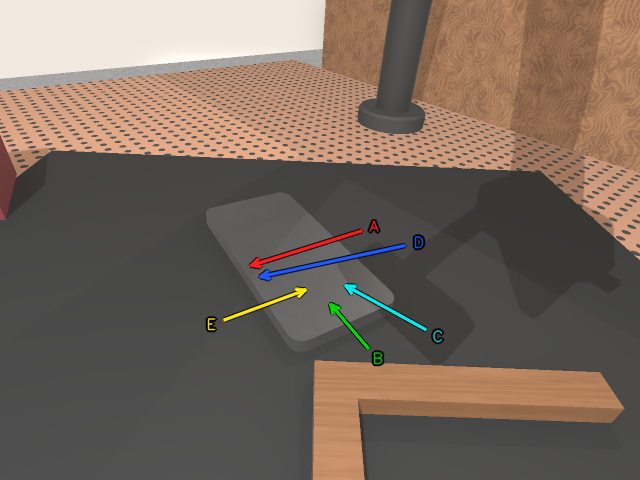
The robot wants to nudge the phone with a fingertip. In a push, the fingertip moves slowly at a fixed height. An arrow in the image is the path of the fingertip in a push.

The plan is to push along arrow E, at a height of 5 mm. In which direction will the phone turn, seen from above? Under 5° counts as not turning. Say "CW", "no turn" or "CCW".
CCW
